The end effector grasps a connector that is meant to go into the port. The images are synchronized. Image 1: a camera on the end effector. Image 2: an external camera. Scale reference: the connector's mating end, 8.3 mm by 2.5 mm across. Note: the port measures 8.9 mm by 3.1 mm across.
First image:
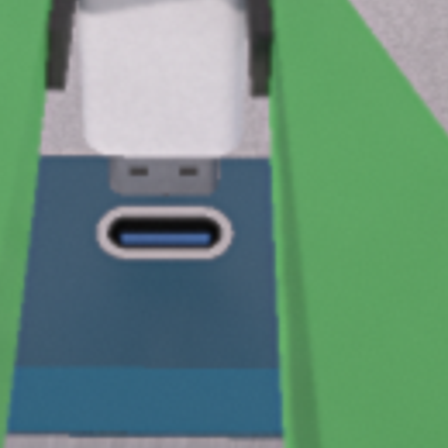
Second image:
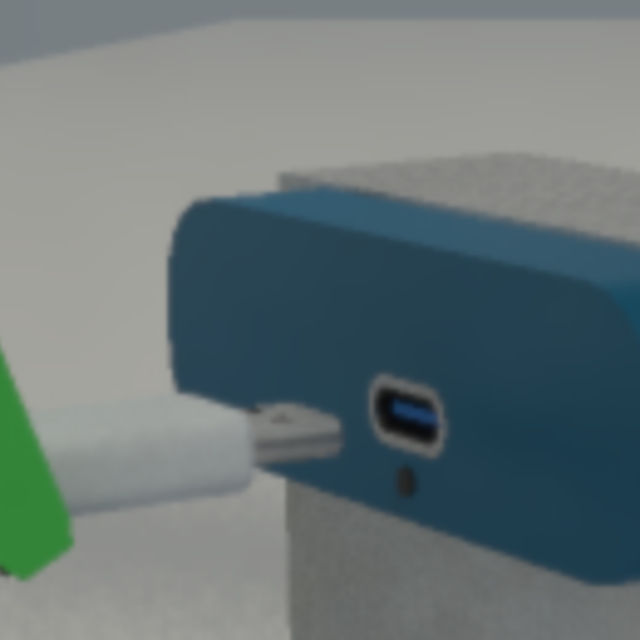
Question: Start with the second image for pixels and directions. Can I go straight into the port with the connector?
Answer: Yes. It's lined up and straight, so slide it straight in.
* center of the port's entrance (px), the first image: [164, 232]
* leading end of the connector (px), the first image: [164, 182]
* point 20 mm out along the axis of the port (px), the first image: [163, 77]
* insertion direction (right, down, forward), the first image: [-0.02, 0.72, 0.69]
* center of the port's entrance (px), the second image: [407, 415]
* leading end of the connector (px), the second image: [315, 428]
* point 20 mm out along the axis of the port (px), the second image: [123, 452]
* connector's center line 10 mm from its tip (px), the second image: [172, 447]
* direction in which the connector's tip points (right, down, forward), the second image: [0.84, -0.05, 0.55]
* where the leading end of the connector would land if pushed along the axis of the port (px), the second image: [407, 416]
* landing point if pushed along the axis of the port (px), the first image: [164, 232]
